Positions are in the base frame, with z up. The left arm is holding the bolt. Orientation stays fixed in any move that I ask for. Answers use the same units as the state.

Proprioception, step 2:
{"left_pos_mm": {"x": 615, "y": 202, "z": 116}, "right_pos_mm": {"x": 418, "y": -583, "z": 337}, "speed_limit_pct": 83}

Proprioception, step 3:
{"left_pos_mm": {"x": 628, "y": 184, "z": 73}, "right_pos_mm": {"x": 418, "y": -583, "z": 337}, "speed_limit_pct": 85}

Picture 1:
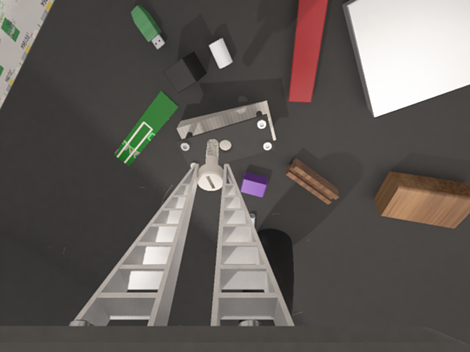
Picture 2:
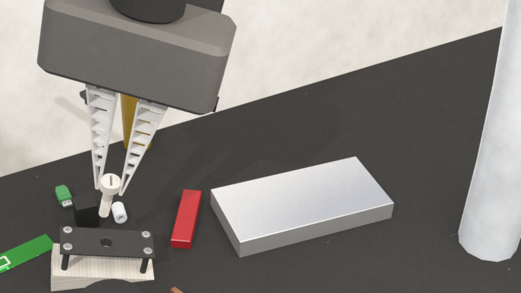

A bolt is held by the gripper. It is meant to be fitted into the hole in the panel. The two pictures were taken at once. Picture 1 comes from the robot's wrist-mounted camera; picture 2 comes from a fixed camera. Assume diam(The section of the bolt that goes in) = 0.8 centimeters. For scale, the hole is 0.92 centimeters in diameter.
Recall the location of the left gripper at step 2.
{"x": 615, "y": 202, "z": 116}
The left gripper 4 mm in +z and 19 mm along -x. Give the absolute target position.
{"x": 609, "y": 184, "z": 77}
